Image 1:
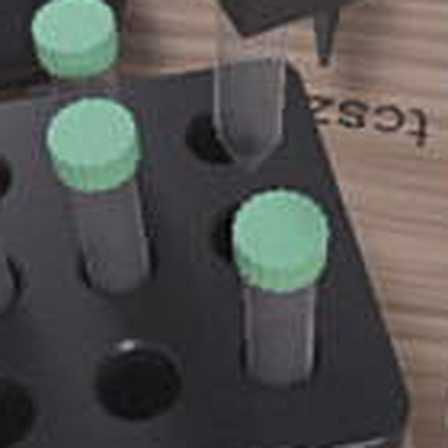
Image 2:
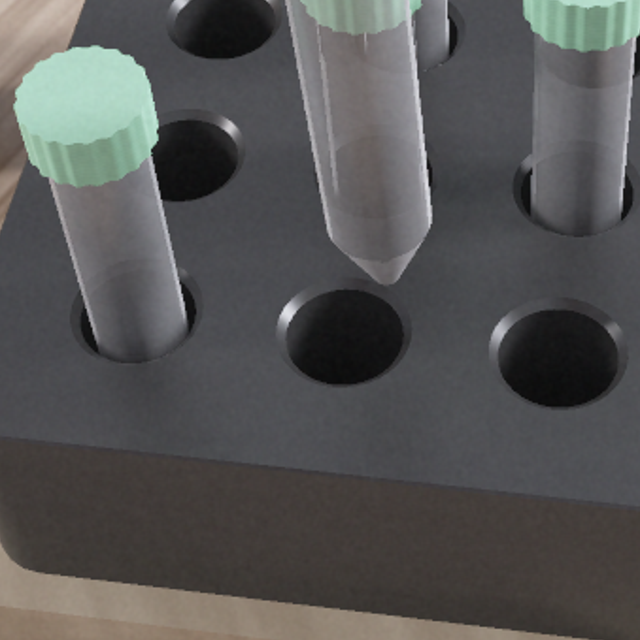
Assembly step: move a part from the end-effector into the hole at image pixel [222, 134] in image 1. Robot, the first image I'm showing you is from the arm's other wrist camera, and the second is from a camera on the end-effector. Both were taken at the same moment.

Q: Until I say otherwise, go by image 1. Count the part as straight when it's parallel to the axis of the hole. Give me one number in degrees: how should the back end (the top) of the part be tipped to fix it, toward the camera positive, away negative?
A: -2°

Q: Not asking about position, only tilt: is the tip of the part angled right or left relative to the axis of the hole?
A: Left

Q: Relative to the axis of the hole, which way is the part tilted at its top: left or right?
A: Right

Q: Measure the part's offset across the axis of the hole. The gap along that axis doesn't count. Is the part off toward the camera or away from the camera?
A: toward the camera

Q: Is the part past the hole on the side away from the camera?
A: No
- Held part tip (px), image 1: x=247, y=165
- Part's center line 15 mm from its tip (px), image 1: x=249, y=106
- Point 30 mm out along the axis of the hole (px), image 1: x=215, y=13
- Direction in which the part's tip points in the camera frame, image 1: [-0.04, 0.61, 0.79]
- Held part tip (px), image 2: x=387, y=274
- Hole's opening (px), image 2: x=558, y=352
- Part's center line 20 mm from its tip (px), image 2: x=367, y=140
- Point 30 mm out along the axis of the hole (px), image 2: x=567, y=155
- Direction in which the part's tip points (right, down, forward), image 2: [0.10, 0.61, 0.78]
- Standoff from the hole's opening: 11.7 mm
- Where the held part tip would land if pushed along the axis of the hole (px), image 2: x=392, y=345
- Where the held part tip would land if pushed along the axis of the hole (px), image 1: x=249, y=208

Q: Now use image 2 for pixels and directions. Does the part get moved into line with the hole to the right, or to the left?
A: right

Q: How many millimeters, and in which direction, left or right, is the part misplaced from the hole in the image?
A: 16.7 mm, left
